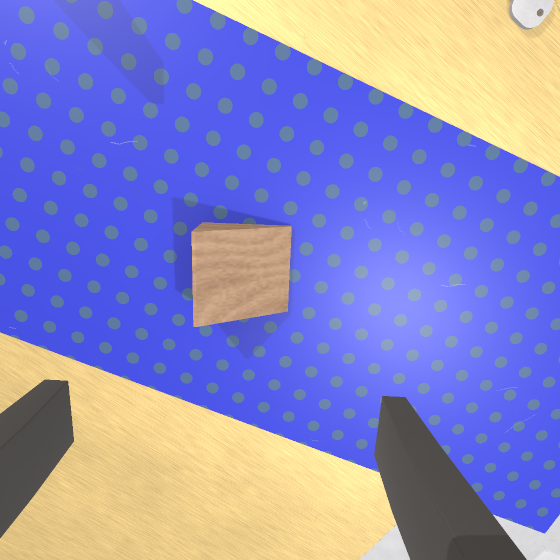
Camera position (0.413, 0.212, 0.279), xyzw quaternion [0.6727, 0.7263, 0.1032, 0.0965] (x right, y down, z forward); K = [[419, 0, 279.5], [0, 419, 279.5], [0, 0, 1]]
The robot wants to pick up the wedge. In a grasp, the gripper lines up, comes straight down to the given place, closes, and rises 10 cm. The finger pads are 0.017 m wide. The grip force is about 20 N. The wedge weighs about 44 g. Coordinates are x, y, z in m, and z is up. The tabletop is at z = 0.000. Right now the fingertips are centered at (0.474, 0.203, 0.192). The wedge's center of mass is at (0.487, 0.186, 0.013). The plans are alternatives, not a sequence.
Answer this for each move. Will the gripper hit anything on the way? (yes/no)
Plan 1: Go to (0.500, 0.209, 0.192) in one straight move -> no
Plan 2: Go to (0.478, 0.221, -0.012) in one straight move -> yes
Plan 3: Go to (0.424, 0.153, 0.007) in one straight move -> no
